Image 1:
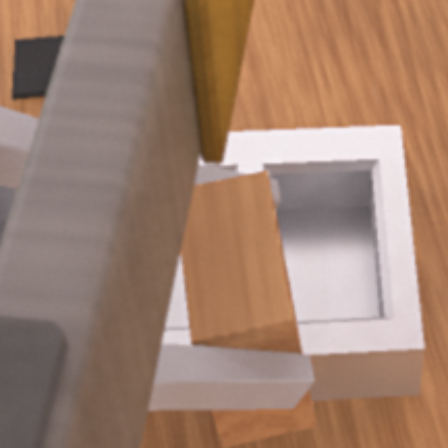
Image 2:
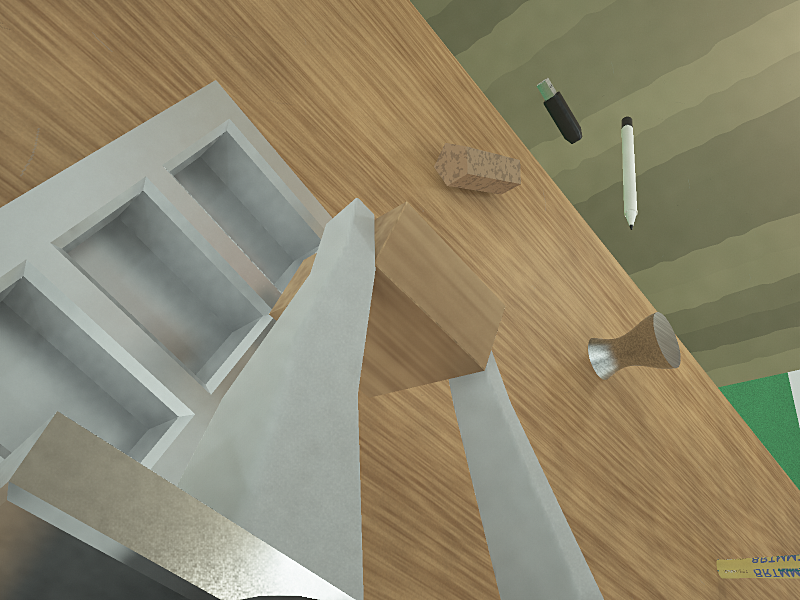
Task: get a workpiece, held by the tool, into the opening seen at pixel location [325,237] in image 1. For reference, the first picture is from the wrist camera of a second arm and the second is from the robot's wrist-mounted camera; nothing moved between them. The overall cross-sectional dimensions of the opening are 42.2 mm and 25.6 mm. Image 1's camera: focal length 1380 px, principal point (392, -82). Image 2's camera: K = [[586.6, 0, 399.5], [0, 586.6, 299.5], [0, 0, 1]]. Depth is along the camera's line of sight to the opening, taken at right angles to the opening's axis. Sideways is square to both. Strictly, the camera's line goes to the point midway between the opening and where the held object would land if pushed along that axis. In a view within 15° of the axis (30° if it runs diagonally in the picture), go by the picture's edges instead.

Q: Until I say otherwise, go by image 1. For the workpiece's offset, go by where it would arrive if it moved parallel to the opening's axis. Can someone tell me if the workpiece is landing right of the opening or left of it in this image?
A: It's landing left of it.
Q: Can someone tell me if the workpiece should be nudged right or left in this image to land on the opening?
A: It should be nudged right.
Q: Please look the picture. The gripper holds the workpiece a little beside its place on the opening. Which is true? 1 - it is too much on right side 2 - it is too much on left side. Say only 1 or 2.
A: 2
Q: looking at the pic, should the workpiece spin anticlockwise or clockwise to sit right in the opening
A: clockwise
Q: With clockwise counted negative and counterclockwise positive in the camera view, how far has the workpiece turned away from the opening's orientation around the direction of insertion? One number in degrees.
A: +7.4°
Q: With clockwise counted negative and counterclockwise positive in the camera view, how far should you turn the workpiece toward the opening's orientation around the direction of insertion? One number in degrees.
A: -7.4°
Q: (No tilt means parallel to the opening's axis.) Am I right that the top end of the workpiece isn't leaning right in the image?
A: Yes
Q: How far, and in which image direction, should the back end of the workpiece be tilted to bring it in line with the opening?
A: 5.6° to the right
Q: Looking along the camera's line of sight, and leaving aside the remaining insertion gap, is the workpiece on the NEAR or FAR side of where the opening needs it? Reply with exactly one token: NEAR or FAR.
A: NEAR
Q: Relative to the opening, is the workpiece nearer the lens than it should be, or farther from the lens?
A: Nearer
